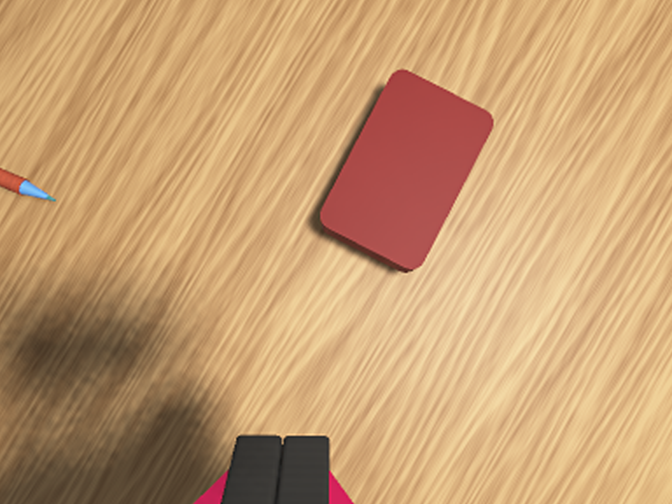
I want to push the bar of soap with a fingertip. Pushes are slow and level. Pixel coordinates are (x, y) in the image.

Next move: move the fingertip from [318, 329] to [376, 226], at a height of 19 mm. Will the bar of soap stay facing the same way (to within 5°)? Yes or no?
Yes
